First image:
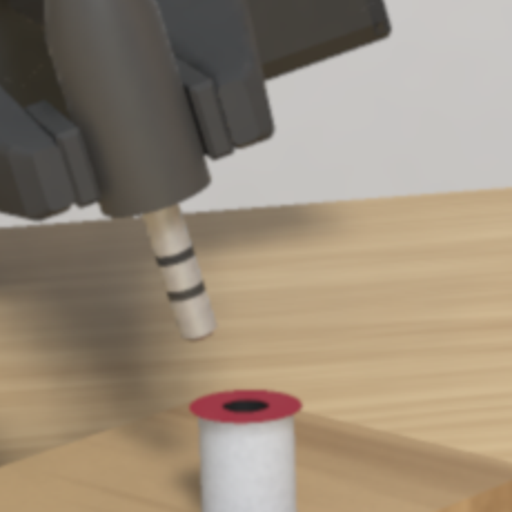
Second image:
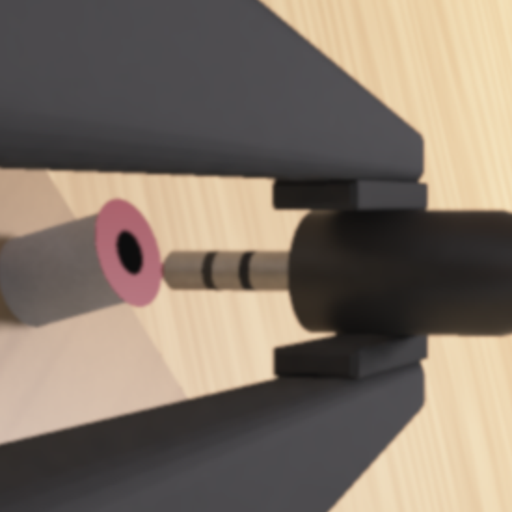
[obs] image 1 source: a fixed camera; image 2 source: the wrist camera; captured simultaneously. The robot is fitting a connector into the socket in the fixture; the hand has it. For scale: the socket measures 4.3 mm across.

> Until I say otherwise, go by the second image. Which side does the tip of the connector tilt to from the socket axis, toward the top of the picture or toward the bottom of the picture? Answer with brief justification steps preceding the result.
Tip at (168, 270)
30 mm back along its center line: (494, 273)
If it were straight, that would be at (484, 180)
The difference has a component of 91.7 px toward the bottom of the picture
At about 12.18 px/mm, that's 91.7 / 12.18 = 7.5 mm
Its back end leans asin(7.5 / 30) = 14° that way, so its tip points toward the top of the picture
Answer: up

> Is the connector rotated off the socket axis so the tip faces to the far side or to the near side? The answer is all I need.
far side

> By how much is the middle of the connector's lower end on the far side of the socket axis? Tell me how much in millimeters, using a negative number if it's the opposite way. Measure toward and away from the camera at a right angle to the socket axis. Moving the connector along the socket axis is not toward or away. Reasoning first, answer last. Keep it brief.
The second image: tip at (168, 270), socket at (129, 252)
The first image: tip at (200, 336), socket at (245, 406)
Let g be the gap along the axis, d the offset away from the second image's camera, and s the offset downward in the second image
s ≈ 2.5 mm
In the second image it looks 2.7 mm out along the axis: 0.86 g + 0.52 d - 0.01 s = 2.7
In the first image it looks 6.5 mm out along the axis: 0.95 g - 0.28 d - 0.11 s = 6.5
Solving: g = 5.8 mm, d = -4.4 mm
Answer: -4.4
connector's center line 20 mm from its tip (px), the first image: (136, 134)
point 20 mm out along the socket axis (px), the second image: (324, 195)
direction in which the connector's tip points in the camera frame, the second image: [-0.96, 0.01, 0.27]
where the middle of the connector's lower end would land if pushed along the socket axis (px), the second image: (111, 286)
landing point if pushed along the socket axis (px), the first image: (202, 397)
